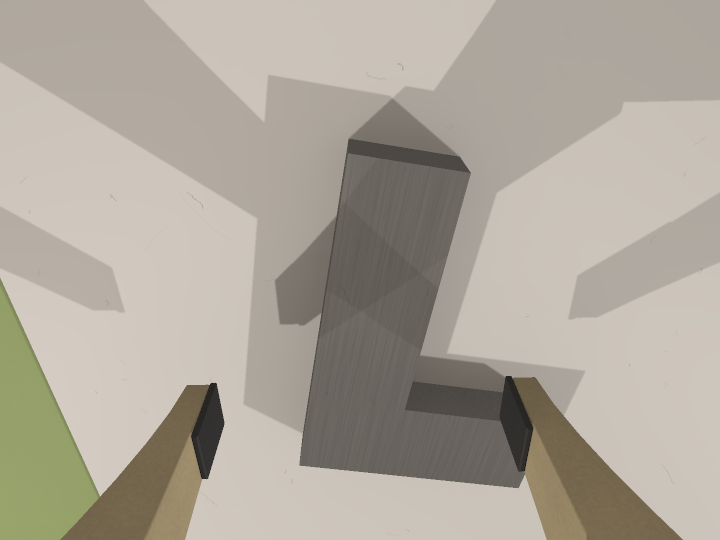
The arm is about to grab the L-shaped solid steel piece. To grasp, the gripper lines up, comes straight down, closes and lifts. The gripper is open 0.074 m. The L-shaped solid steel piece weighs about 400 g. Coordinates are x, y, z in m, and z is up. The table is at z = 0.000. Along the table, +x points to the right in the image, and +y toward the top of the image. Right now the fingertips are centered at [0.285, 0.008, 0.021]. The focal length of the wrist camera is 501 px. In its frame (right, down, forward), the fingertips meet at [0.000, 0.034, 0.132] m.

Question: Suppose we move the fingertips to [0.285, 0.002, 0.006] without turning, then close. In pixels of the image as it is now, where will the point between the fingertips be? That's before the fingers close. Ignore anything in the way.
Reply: [362, 379]

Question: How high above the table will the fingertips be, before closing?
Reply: 0.006 m

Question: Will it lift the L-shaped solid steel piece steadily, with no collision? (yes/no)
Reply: yes

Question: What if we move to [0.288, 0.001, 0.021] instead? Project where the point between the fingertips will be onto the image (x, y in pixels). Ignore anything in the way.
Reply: [373, 418]
